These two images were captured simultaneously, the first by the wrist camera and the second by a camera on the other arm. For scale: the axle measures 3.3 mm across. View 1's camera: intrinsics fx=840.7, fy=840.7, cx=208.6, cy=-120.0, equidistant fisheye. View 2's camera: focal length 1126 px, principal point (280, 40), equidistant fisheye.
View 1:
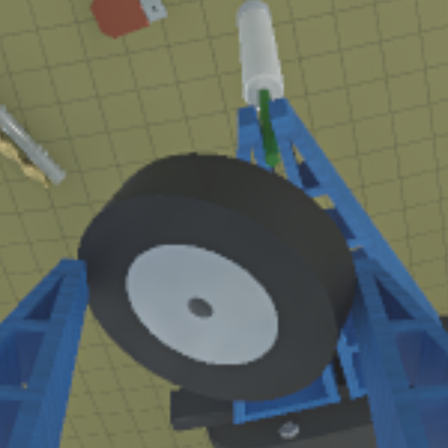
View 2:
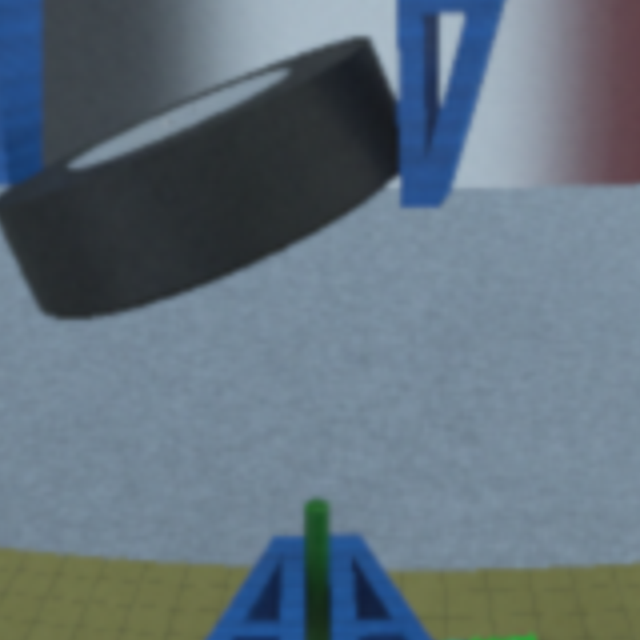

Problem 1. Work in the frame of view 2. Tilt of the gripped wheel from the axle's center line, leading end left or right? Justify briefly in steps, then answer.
Leading end at (227, 227)
10 mm back along its center line: (191, 146)
If it were straight, that would be at (225, 139)
The difference has a component of 34.2 px left
At about 9.03 px/mm, that's 34.2 / 9.03 = 3.8 mm
Its back end leans asin(3.8 / 10) = 22° that way, so its leading end points right
So: right
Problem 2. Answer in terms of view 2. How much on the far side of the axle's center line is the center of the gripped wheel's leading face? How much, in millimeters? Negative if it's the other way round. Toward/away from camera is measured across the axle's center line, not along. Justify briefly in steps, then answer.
View 2: leading end at (227, 227), axle at (316, 503)
View 1: leading end at (229, 259), axle at (272, 160)
Let g be the gap along the axis, d the offset away from view 2's camera, and s the offset to the right in view 2
s ≈ -9.5 mm
In view 2 it looks 30.7 mm out along the axis: 0.88 g + 0.47 d + 0.02 s = 30.7
In view 1 it looks 16.7 mm out along the axis: 0.47 g - 0.87 d - 0.16 s = 16.7
Solving: g = 34.5 mm, d = 1.2 mm
So: +1.2
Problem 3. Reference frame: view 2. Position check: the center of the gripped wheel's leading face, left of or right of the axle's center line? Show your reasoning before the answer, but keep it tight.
Leading end at (227, 227), axle at (316, 503)
Gap along the axis ≈ 34.3 mm
Pushed straight on, it lands at (237, 500)
Its miss has a component of 79.8 px left
Scale that way ≈ 8.39 px/mm
Offset = 79.8 / 8.39 = 9.5 mm
So: left
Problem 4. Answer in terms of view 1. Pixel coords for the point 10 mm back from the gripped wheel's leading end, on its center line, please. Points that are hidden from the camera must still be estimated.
(208, 295)
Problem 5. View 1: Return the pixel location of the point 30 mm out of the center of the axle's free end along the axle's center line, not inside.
(282, 237)
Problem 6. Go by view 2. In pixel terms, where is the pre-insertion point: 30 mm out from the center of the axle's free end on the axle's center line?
(313, 265)
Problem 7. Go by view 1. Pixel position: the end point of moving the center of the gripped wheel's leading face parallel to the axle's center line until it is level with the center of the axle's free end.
(227, 168)
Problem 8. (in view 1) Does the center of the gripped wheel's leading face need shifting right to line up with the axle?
yes
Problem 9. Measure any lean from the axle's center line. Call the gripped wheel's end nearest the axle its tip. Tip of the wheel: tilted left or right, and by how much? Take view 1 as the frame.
Right by 22°
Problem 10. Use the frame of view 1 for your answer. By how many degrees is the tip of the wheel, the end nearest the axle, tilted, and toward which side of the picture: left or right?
22° to the right
